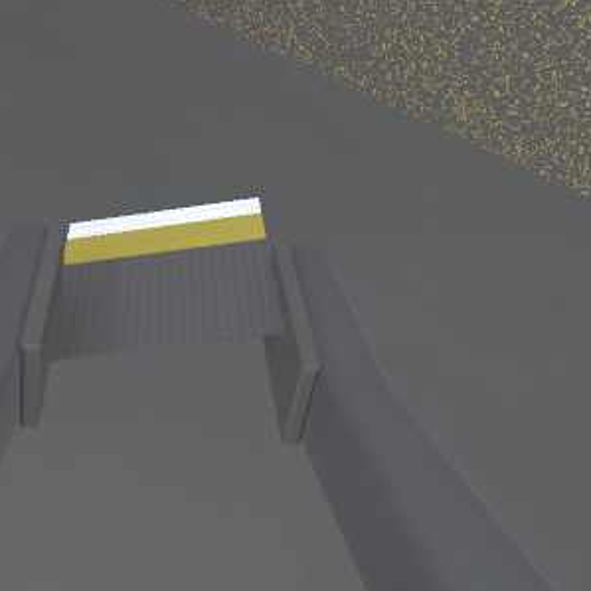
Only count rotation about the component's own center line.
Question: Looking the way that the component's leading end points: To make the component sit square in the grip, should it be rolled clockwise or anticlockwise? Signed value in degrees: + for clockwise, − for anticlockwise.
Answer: 15

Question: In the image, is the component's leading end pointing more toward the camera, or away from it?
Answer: Away
